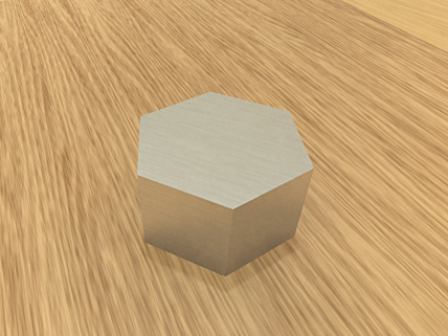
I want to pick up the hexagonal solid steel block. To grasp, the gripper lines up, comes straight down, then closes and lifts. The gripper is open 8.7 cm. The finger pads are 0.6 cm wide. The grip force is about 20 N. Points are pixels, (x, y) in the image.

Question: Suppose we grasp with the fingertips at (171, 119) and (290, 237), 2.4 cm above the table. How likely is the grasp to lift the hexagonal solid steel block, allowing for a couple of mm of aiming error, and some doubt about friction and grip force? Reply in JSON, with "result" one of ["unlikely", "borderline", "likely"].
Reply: {"result": "likely"}
